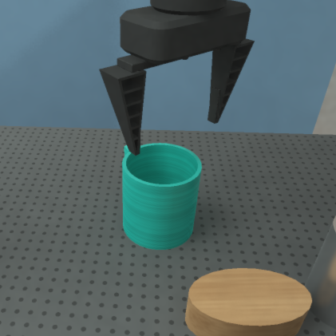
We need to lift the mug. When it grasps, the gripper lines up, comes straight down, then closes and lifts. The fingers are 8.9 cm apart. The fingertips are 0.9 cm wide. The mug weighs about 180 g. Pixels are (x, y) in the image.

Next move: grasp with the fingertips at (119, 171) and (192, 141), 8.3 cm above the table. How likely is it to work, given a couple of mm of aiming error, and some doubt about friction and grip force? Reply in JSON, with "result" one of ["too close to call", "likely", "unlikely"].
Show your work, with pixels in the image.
Way in: clear.
Between the pads: nothing. They close 0.5 cm short of it.
Answer: {"result": "unlikely"}
